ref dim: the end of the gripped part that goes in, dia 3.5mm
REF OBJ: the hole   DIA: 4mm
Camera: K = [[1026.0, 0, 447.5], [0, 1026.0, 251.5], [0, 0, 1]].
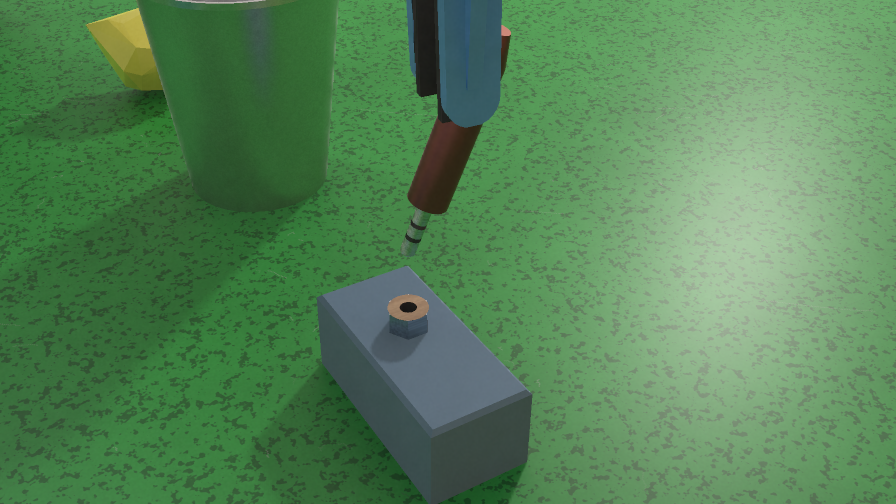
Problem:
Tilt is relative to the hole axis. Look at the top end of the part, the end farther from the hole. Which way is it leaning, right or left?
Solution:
Right
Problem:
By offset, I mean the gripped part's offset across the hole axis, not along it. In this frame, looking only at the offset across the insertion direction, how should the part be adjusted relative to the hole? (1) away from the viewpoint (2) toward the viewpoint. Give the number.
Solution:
1
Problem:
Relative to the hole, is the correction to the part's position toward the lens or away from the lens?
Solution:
Away from the lens
